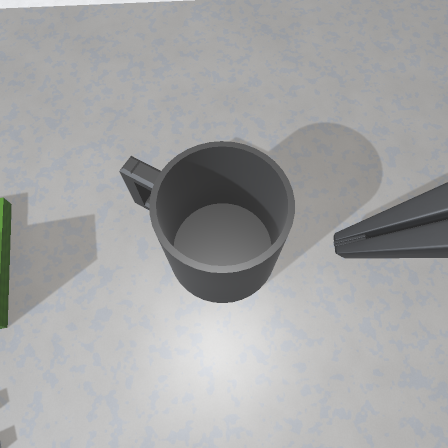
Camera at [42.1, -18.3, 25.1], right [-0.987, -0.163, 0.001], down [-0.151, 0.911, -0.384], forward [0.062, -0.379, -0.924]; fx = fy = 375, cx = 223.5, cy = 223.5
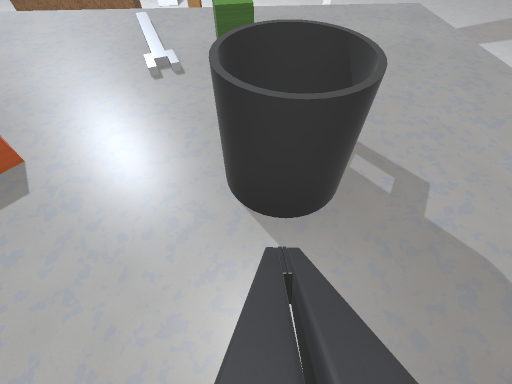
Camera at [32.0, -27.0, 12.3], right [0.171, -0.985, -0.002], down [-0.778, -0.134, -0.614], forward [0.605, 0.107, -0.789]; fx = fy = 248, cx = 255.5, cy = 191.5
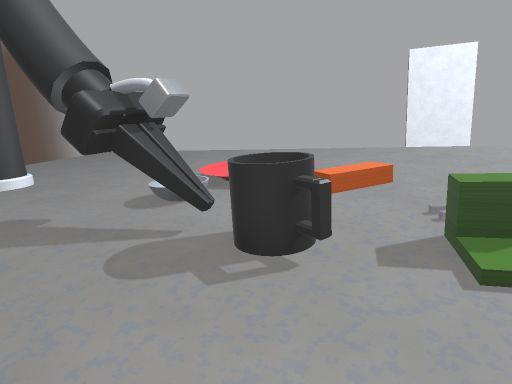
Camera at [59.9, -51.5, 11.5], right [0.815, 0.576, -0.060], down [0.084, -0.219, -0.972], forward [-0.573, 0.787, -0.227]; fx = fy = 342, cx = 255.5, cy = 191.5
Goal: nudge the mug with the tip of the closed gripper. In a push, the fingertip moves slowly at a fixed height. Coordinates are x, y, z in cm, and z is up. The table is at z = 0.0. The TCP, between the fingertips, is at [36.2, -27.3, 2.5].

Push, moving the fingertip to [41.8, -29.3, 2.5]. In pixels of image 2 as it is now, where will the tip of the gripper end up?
[330, 168]

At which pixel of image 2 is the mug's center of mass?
[290, 126]

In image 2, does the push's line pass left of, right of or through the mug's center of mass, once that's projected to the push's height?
Right of it

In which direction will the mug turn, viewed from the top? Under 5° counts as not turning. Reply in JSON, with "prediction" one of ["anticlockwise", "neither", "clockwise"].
{"prediction": "anticlockwise"}
